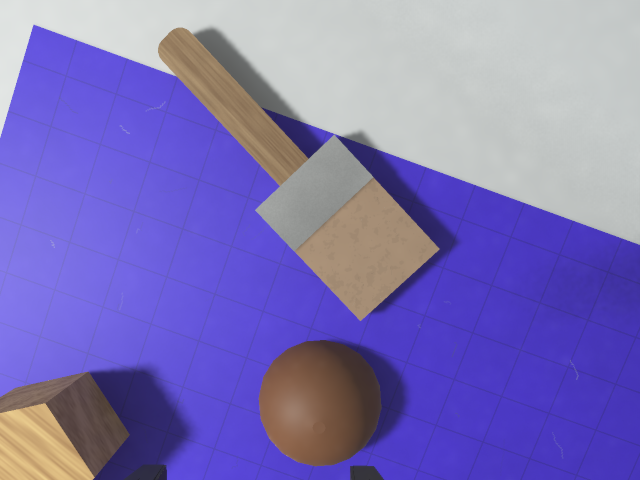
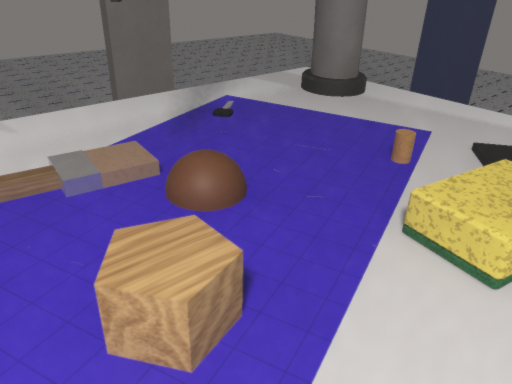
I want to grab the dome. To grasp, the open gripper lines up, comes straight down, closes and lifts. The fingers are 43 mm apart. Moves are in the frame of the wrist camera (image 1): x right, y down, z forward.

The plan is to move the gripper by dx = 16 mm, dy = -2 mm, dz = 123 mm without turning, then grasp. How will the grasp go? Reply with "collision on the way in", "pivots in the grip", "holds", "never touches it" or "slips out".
slips out

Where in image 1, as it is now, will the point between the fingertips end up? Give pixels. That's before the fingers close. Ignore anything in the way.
(323, 349)

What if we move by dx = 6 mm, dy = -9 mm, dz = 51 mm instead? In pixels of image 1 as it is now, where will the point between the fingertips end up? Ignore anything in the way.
(296, 375)

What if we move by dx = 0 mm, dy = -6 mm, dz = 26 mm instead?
(269, 410)

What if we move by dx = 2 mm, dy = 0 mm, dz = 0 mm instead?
(266, 473)

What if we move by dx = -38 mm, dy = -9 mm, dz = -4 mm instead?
(90, 440)

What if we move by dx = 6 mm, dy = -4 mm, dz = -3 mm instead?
(283, 461)

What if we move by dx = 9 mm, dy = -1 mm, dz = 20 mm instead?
(299, 434)
